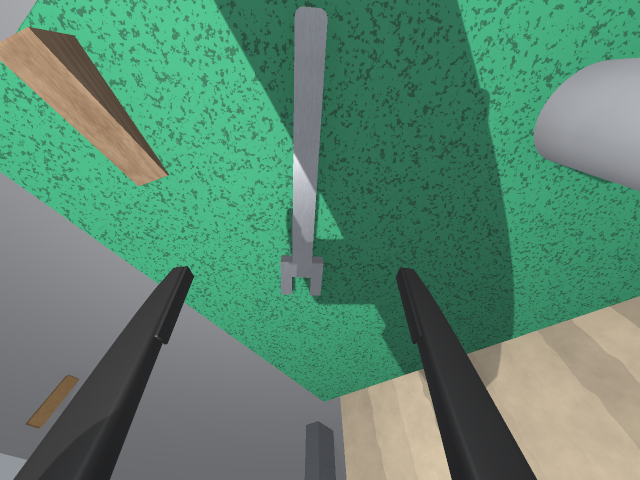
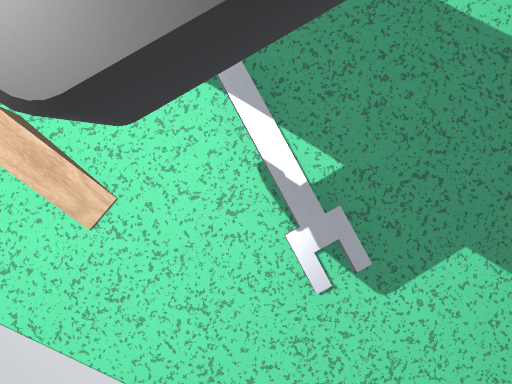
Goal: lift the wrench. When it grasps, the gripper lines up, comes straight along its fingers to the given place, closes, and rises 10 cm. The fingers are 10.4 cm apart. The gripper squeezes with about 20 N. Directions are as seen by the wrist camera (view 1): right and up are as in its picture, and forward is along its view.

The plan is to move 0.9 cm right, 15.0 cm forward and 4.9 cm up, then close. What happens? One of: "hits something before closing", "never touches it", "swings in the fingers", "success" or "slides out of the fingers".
success

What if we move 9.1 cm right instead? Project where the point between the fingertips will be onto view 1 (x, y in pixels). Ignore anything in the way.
(474, 271)

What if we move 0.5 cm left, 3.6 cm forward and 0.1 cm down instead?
(292, 265)

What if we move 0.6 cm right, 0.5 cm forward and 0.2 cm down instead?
(308, 273)

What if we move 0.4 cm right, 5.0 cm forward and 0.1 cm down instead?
(307, 263)
